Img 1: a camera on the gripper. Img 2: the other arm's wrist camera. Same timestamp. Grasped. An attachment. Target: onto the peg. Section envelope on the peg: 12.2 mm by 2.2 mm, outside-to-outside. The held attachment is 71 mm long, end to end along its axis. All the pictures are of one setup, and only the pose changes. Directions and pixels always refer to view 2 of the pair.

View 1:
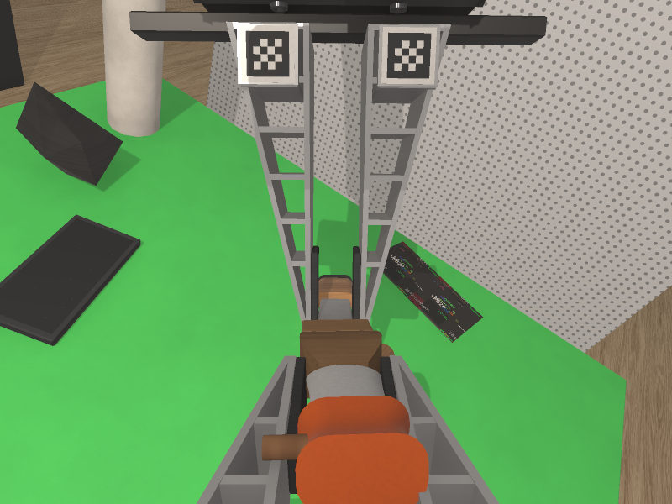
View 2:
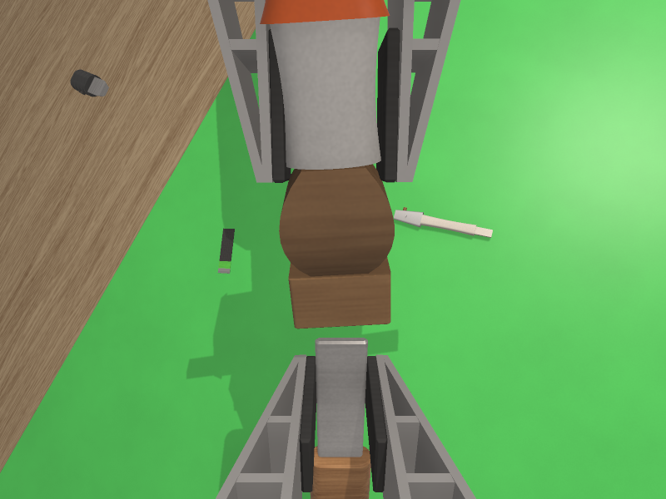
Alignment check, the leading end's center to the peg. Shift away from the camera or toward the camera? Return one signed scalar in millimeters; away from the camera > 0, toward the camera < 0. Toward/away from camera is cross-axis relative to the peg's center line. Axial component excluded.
0
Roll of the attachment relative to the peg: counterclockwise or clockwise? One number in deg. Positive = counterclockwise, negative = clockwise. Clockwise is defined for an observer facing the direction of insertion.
+1
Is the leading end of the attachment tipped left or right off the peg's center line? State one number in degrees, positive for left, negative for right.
-3
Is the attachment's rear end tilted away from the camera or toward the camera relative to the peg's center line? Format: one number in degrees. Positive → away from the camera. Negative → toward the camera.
0
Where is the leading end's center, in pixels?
(341,312)

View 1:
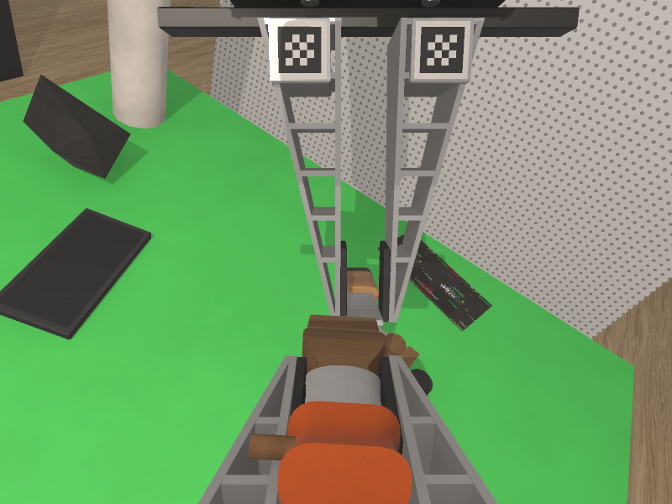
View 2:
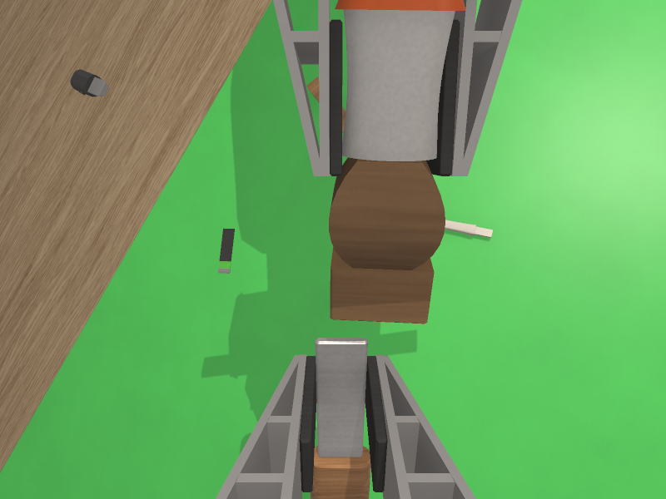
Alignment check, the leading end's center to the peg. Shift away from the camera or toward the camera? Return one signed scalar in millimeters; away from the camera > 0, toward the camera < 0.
-1
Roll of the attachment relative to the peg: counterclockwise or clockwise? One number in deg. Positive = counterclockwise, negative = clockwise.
-3
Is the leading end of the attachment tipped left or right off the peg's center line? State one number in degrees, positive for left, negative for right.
+1
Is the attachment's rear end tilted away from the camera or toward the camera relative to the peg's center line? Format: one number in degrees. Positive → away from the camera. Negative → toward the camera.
0
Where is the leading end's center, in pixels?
(377,307)

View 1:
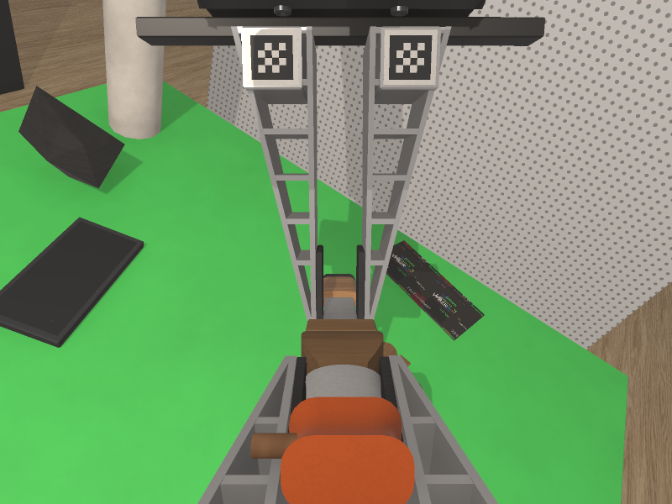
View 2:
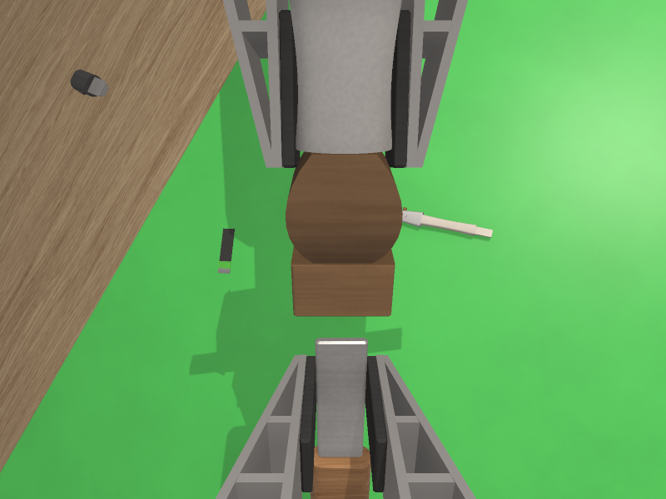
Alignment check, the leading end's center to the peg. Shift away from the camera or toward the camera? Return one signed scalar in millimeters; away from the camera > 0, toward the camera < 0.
0
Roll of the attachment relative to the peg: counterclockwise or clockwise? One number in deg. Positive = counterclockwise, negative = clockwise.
0
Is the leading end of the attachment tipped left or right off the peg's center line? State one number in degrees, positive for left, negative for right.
0
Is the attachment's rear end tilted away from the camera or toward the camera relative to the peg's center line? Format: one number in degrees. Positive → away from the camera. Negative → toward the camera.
0
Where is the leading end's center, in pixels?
(341,302)

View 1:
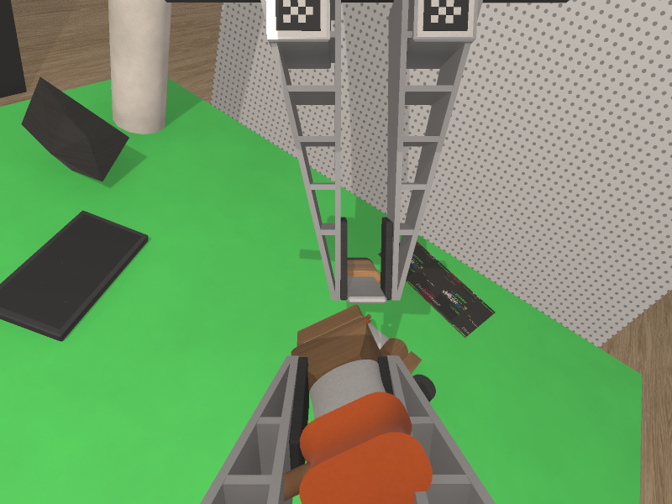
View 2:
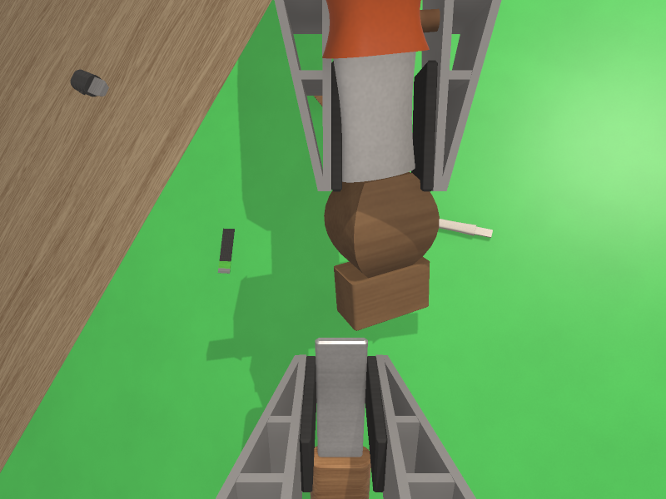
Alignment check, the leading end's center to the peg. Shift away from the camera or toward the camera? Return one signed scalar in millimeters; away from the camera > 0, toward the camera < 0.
-10
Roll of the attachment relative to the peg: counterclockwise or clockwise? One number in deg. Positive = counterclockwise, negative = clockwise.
+25
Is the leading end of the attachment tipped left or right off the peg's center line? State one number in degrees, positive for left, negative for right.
-4
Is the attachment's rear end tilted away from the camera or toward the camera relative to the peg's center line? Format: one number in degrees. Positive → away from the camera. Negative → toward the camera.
+3
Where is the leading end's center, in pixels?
(382,308)
